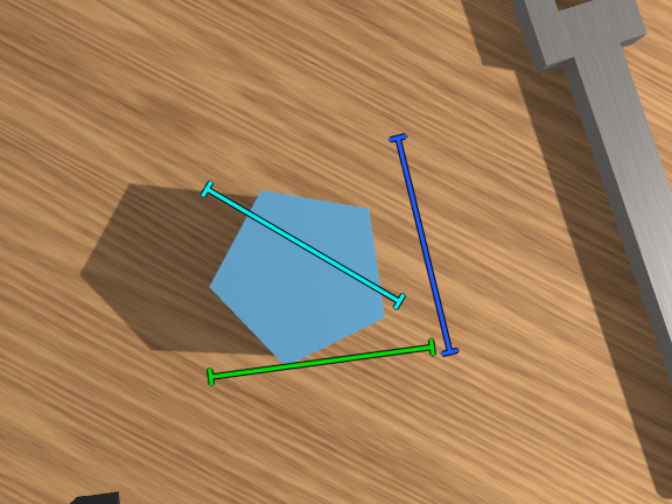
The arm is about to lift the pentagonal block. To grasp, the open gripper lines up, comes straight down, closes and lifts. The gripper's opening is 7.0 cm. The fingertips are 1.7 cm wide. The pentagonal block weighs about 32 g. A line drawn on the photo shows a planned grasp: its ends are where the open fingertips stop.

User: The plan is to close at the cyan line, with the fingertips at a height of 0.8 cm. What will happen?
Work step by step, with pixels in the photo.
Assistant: Open fingertips: (206, 188) and (399, 301)
Way in: clear.
The fingers overlap it by 1.2 cm from their tips.
Width at the pads: 4.9 cm
Once gripped, the pads press on it head-on.
Weight: about 32 g
Center of mass: (303, 273), 0.7 cm horizontally from the middle of where it's gripped
The pads can hold that.
Answer: It's held firmly, and lifts cleanly.
